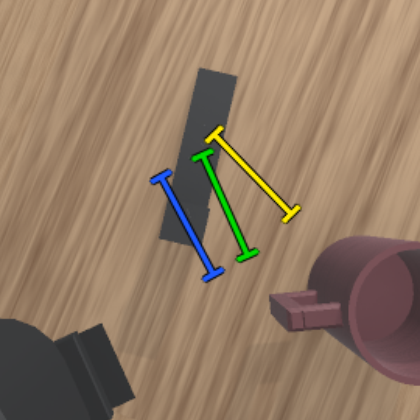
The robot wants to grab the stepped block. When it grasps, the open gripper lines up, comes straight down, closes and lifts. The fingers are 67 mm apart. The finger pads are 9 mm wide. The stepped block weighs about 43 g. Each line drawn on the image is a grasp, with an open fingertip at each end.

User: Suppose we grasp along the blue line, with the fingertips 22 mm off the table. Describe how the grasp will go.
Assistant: It's held firmly, and lifts cleanly.
